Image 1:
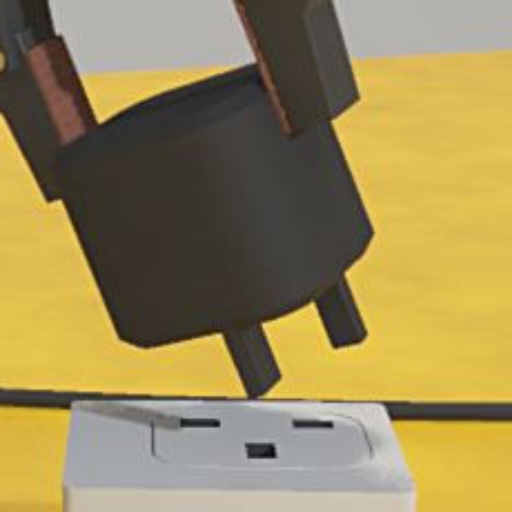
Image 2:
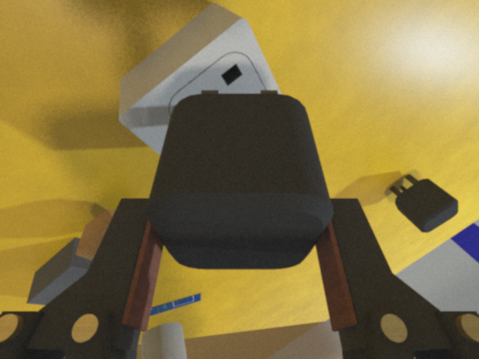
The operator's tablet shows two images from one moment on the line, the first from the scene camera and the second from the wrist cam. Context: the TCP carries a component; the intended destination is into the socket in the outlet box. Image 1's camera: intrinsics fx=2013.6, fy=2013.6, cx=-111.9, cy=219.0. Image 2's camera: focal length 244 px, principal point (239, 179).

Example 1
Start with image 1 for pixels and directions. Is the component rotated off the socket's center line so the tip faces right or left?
Right
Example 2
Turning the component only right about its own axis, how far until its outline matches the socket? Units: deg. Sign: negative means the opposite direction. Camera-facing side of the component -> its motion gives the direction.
+29
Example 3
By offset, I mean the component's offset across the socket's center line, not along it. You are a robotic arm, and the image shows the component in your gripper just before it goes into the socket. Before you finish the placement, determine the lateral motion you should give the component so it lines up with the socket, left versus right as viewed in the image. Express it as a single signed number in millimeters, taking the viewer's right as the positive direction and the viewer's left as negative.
-4.3 mm
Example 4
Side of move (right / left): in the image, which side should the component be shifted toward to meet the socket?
Left
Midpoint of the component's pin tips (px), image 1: (282, 373)
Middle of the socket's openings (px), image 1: (258, 438)
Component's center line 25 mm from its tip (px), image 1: (234, 255)
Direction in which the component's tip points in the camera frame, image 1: [0.39, 0.91, 0.12]
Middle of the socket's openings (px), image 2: (222, 107)
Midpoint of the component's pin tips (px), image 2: (239, 114)
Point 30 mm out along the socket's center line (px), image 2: (245, 143)
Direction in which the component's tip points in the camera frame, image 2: [0.00, -0.80, 0.60]
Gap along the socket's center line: 13.0 mm
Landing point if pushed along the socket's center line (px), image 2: (229, 101)
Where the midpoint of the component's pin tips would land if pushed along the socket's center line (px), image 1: (281, 438)
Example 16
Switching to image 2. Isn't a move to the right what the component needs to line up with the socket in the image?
No
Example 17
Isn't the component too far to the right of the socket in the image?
Yes
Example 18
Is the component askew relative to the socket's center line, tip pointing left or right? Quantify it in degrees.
19° right
